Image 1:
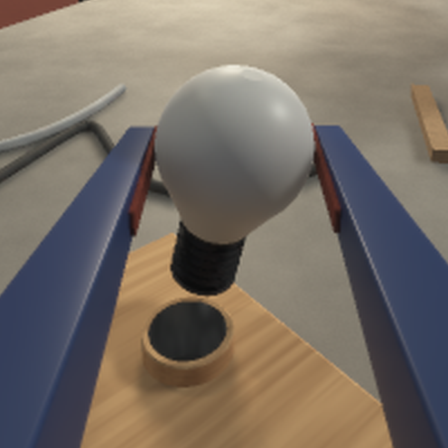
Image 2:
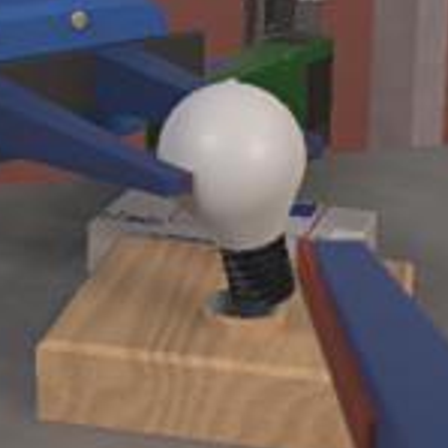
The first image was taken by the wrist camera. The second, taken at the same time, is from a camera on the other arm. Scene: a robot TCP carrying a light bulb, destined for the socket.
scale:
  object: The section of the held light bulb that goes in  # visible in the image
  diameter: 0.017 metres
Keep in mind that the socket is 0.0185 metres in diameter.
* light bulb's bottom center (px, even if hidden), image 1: [202, 271]
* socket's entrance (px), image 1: [187, 329]
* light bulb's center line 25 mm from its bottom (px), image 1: [222, 191]
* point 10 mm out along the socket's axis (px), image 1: [186, 293]
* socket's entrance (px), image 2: [244, 302]
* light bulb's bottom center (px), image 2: [264, 294]
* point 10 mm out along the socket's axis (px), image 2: [244, 267]
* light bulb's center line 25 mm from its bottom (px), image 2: [242, 204]
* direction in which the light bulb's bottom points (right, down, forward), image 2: [0.24, 0.93, 0.27]
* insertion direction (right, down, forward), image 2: [0.01, 0.97, 0.23]
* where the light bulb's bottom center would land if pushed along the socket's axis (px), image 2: [263, 320]
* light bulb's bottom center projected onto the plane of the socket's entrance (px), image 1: [203, 295]
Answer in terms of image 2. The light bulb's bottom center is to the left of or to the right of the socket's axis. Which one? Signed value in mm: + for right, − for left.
+5.1
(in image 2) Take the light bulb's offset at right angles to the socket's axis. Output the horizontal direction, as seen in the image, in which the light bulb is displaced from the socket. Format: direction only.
right
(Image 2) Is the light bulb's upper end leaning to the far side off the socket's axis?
no
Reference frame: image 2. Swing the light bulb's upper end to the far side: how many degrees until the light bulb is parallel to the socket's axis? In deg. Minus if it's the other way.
+4
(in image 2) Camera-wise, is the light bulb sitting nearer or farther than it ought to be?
nearer
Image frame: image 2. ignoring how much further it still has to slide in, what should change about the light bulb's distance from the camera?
make it farther
